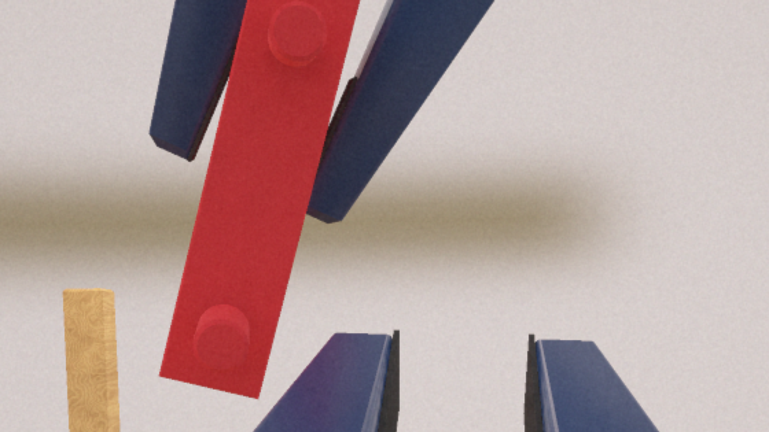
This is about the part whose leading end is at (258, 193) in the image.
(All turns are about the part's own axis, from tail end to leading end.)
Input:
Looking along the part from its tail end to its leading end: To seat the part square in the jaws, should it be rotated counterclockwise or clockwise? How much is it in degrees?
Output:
Counterclockwise, 9°
